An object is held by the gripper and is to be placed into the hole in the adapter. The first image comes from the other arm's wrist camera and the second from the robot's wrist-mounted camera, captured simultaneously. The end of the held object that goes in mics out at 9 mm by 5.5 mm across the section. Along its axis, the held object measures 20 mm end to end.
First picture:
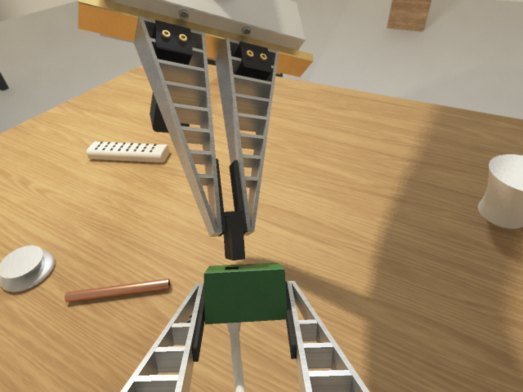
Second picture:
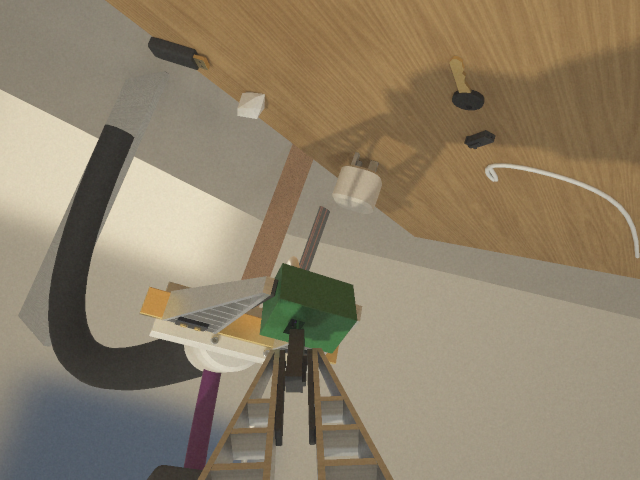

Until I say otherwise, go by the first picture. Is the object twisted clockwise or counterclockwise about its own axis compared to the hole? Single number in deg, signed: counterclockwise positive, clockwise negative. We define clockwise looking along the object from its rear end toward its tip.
24
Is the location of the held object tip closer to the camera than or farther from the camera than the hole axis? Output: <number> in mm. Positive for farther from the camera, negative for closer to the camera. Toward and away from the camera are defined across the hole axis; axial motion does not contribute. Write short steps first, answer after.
The first picture: tip at [235, 258], hole at [231, 268]
The second picture: tip at [297, 335], hole at [293, 327]
Let g be the gap along the axis, d the offset away from the first picture's camera, and s the offset to the right in the first picture
s ≈ 1.5 mm
In the first picture it looks 3.8 mm out along the axis: 0.99 g + 0.12 d = 3.8
In the second picture it looks 3.0 mm out along the axis: 0.78 g - 0.59 d + 0.21 s = 3.0
Solving: g = 3.8 mm, d = 0.5 mm
So: 0.5
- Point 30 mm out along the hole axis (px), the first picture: [229, 197]
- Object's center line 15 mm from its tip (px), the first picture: [232, 223]
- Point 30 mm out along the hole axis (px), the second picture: [291, 399]
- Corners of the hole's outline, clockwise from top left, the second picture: [291, 318], [305, 322], [296, 336], [282, 332]
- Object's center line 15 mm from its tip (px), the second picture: [294, 371]
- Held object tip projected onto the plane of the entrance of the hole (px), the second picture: [297, 327]
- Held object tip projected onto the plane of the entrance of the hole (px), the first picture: [235, 267]
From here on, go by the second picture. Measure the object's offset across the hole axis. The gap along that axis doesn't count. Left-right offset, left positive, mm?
-1.5 mm
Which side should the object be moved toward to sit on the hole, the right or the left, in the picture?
left
